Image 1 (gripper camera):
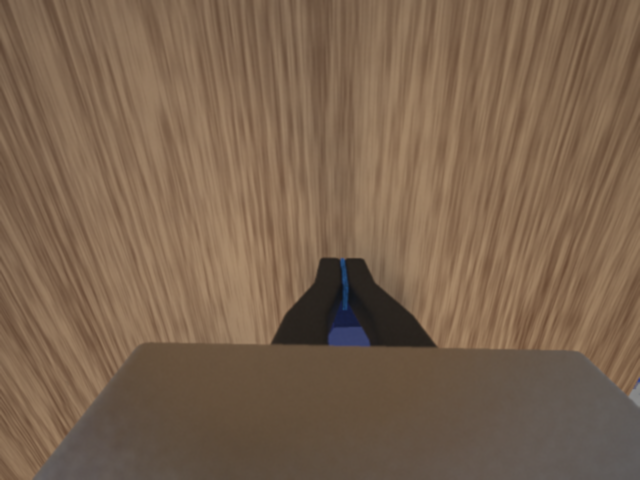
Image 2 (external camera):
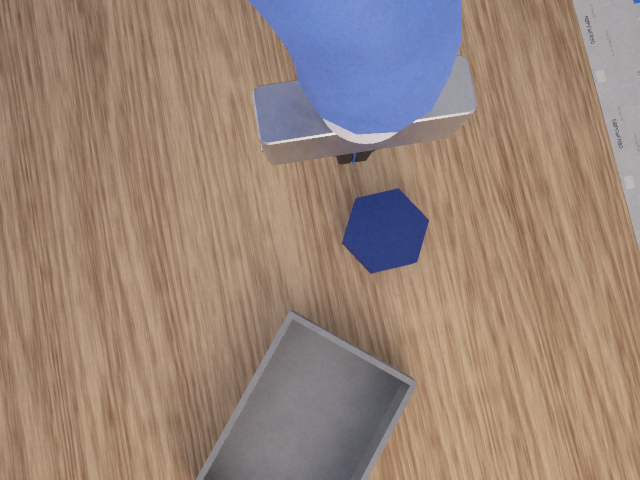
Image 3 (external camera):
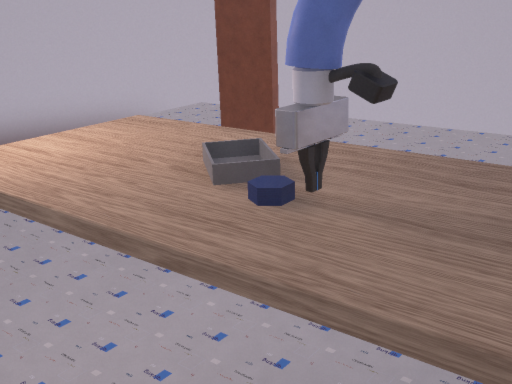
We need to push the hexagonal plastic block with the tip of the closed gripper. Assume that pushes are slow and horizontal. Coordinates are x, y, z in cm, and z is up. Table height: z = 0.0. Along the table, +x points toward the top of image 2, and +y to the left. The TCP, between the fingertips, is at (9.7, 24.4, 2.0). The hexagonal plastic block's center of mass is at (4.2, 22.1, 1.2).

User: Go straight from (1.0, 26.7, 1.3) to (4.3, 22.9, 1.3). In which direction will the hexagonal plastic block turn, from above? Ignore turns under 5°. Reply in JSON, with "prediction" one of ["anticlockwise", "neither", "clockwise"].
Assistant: {"prediction": "clockwise"}
